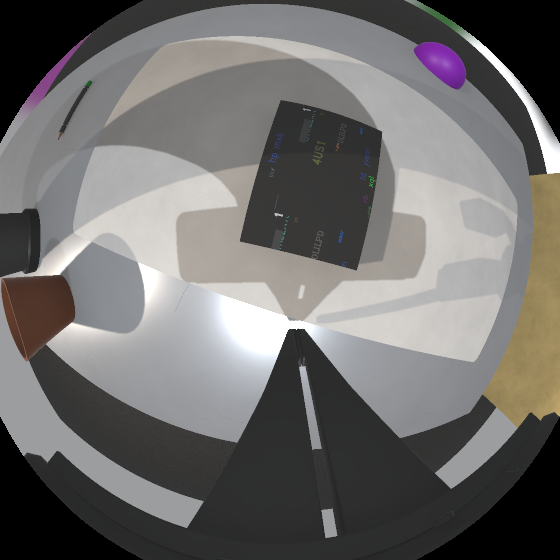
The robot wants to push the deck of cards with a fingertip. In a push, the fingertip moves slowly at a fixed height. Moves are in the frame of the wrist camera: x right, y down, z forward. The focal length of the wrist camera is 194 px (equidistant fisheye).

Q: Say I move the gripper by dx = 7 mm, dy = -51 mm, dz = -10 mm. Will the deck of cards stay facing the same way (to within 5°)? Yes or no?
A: Yes

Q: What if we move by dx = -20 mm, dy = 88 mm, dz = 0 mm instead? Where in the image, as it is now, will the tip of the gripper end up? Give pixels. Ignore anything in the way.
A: (264, 441)

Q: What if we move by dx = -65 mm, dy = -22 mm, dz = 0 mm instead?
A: (187, 293)

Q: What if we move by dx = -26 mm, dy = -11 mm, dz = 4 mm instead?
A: (251, 313)
